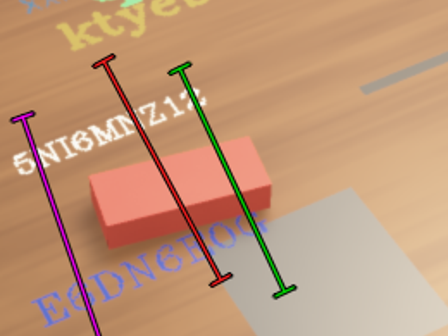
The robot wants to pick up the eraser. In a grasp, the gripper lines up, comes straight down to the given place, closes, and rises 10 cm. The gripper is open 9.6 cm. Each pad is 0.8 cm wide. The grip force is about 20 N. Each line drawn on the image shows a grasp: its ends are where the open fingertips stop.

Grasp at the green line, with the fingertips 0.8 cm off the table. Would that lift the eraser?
Yes
